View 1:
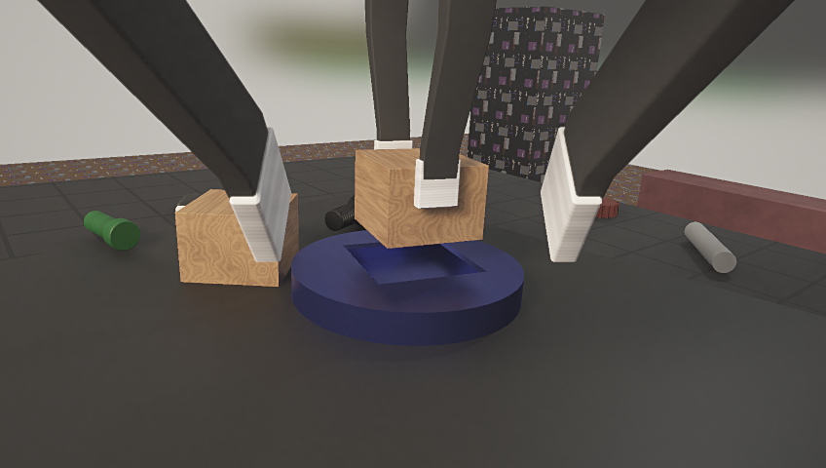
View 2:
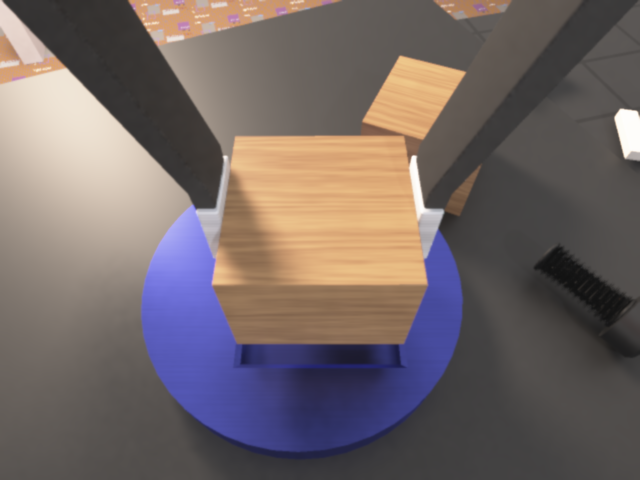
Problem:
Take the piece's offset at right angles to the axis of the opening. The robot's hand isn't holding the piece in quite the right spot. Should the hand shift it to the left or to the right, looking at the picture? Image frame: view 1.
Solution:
It should shift it to the left.
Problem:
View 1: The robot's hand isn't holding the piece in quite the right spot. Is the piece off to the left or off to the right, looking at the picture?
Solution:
It's off to the right.
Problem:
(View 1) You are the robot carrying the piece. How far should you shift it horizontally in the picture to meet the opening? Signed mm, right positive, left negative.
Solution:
-1.6 mm
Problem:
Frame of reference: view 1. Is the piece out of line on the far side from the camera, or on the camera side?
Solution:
On the far side from the camera, 0.6 mm.
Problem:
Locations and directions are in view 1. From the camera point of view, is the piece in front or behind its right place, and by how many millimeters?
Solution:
Behind, 0.6 mm
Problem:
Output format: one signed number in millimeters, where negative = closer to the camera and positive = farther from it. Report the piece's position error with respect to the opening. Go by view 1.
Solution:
0.6
